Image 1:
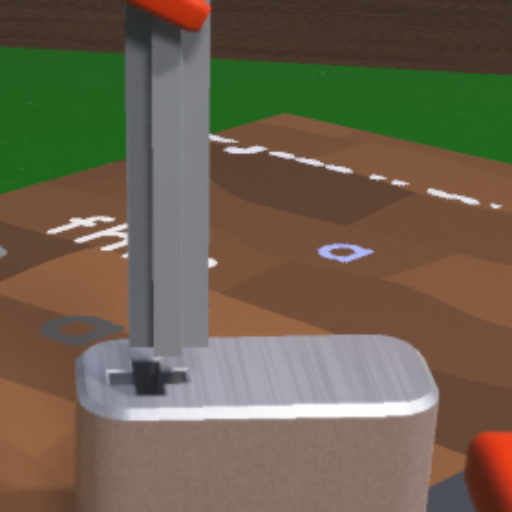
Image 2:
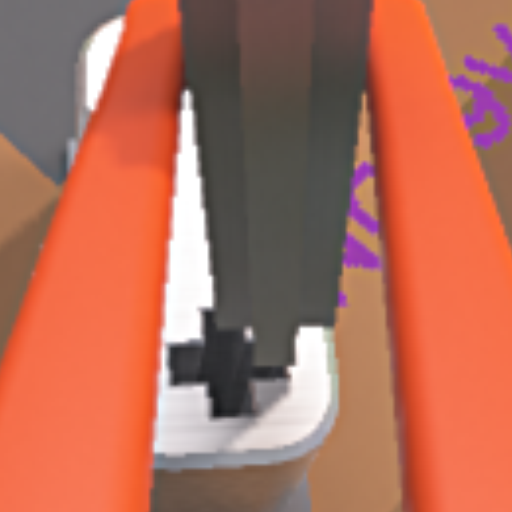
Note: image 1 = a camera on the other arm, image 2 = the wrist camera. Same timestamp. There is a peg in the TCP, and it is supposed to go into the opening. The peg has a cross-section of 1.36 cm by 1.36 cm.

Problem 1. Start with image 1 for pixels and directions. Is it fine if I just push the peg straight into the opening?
No. Tilt the peg's tail end 7 degrees toward the camera, pivoting on its tip. Twist it 6 degrees counterclockwise, as seen from its tail end. Move the peg 3 mm left and 5 mm away from the camera. Then slide it straight in.
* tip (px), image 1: (168, 342)
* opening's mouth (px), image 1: (148, 376)
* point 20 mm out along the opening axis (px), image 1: (150, 272)
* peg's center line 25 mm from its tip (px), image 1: (168, 201)
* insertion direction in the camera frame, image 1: [0.03, 0.85, 0.52]
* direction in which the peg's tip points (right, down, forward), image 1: [0.05, 0.91, 0.41]
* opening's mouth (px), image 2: (227, 361)
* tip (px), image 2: (275, 309)
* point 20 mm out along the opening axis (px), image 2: (243, 301)
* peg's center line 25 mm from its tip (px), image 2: (275, 227)
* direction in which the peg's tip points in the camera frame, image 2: [0.00, 0.50, 0.87]
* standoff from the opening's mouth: 9 mm
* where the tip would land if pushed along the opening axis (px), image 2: (267, 335)
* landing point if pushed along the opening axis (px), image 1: (167, 389)
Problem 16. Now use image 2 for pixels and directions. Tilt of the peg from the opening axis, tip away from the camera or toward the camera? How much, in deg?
away, 4 degrees
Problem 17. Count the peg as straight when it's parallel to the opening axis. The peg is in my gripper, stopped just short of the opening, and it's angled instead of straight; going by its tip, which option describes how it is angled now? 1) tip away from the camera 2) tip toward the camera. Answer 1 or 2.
1
